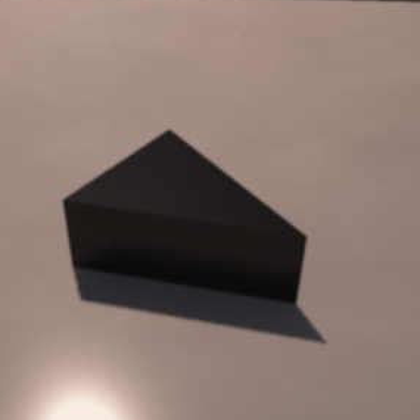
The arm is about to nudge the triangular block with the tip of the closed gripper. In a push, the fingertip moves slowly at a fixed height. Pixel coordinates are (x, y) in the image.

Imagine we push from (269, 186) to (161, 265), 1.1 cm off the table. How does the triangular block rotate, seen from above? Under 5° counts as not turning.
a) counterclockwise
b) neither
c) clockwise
c

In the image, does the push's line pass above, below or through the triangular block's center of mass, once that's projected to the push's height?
Below it

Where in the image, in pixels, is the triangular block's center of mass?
(176, 219)
